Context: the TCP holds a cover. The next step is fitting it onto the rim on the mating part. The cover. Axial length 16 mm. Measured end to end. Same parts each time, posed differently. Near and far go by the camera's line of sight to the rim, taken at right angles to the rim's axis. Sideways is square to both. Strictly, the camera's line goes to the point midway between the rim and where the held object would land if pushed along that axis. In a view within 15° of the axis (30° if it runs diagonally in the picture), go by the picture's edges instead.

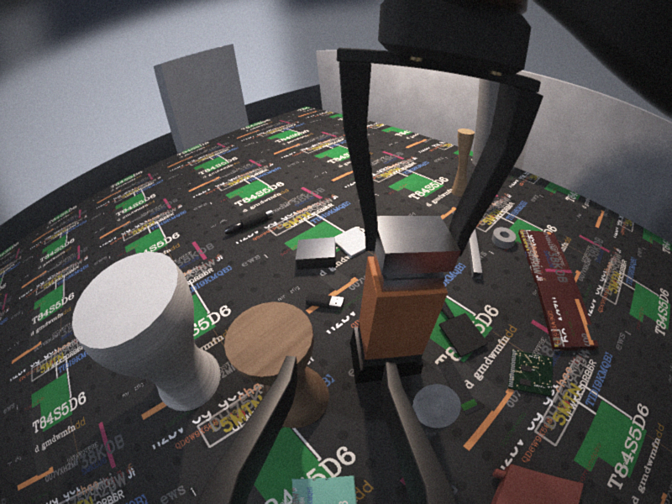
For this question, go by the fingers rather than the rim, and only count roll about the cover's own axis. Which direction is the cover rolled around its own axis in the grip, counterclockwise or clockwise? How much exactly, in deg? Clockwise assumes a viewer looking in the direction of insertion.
8° counterclockwise

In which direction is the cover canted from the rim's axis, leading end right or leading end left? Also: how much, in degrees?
0°

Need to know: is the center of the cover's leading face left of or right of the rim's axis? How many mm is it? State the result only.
0.2 mm left

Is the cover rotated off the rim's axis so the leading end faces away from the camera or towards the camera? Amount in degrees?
0°

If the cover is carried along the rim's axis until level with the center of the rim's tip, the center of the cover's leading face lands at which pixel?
(409, 262)

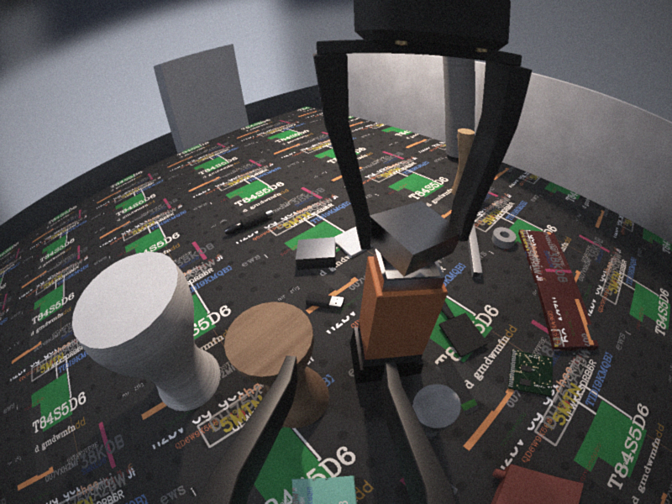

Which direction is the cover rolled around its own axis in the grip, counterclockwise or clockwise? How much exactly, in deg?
30° counterclockwise

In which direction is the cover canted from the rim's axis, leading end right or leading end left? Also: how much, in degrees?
7° left

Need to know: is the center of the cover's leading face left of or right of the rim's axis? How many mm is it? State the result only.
2.0 mm left

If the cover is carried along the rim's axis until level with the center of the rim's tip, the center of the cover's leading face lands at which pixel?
(406, 262)

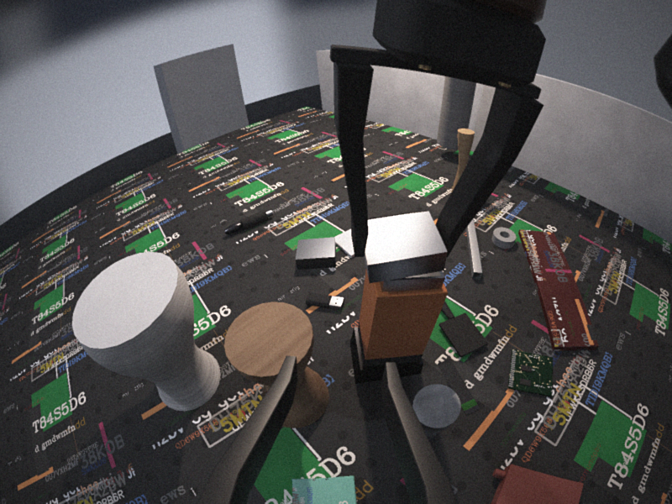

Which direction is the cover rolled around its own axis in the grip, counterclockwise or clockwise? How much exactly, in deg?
1° counterclockwise

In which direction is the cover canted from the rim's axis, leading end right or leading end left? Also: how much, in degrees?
7° right

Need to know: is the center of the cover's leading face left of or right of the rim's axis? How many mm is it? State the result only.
6.2 mm left

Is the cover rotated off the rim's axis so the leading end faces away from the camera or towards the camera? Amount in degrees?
9° away

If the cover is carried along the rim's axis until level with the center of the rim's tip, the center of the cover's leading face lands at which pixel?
(399, 263)

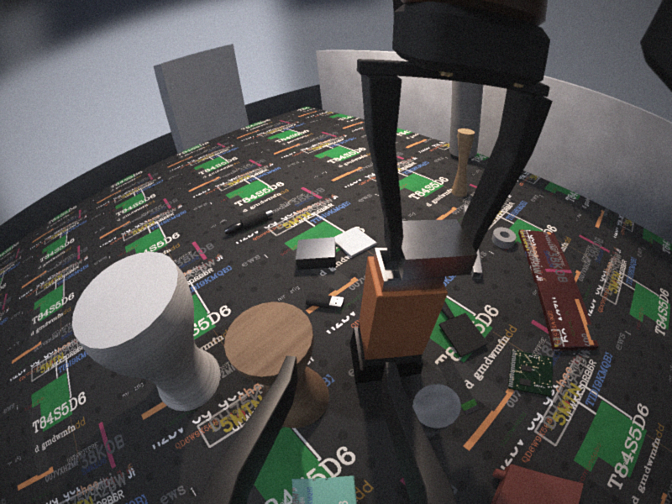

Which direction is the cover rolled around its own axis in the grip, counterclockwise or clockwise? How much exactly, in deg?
0°

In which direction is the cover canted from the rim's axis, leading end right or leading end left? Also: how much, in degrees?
1° right

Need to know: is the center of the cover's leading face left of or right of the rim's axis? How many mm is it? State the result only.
10.9 mm right

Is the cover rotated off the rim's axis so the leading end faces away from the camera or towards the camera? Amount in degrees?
2° away

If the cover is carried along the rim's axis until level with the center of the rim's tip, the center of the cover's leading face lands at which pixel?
(427, 262)

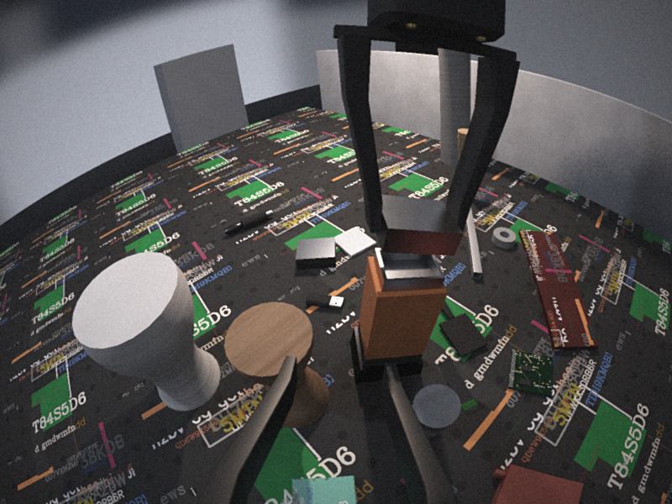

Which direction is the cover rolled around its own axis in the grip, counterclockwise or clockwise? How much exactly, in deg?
0°

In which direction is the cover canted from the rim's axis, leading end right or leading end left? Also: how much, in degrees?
5° left

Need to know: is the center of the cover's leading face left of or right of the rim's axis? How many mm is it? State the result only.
2.5 mm left

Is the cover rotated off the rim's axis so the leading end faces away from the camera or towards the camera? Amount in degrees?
2° towards

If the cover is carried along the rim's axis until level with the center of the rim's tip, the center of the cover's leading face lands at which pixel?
(406, 259)

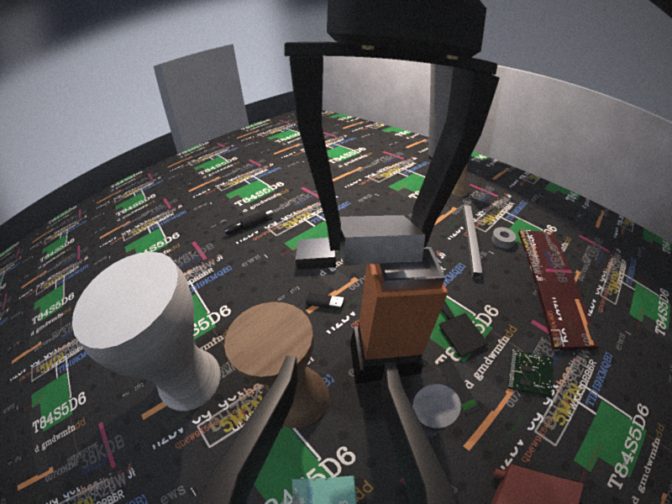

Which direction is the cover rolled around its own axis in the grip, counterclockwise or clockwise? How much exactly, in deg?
3° counterclockwise

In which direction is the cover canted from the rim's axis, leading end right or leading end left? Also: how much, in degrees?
5° right

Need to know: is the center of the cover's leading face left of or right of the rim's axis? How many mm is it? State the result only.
21.0 mm left

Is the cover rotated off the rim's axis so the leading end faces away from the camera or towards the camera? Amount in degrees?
15° towards

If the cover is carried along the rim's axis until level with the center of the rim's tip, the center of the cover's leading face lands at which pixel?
(374, 263)

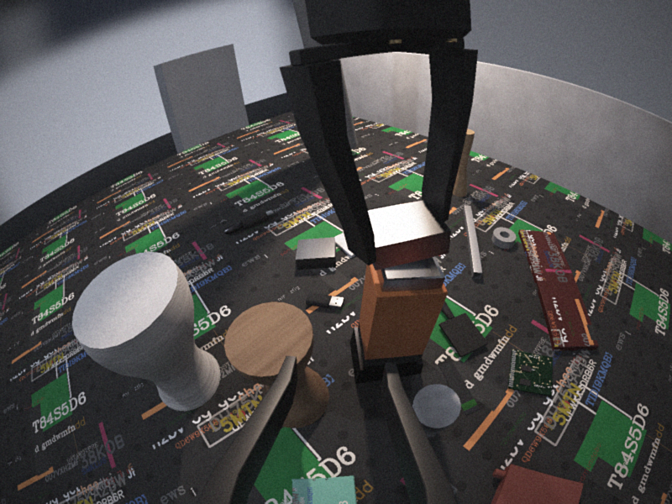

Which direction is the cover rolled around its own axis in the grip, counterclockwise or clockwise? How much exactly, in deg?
23° clockwise

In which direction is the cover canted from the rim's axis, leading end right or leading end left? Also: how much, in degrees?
9° right

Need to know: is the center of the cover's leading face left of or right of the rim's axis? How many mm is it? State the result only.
6.5 mm left

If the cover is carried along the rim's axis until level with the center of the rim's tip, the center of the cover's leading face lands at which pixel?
(398, 261)

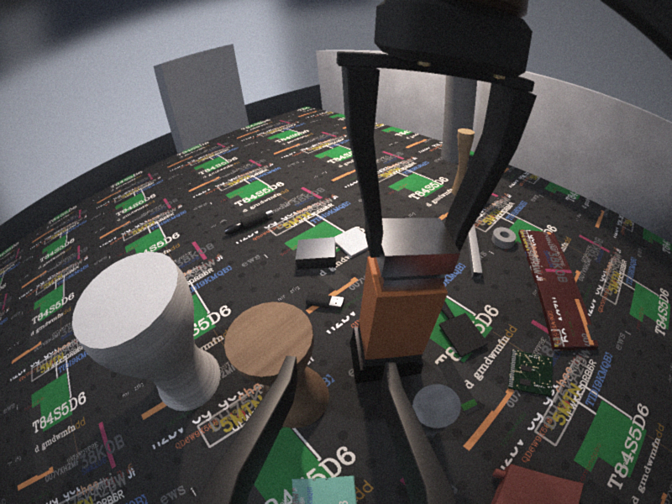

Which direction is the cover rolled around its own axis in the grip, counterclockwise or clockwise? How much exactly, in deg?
0°

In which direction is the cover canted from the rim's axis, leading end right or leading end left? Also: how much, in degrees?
0°

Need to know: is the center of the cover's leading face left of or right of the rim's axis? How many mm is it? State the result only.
0.0 mm

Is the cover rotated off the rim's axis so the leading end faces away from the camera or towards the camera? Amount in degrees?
0°

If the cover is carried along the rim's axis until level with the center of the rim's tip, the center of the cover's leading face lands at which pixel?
(409, 262)
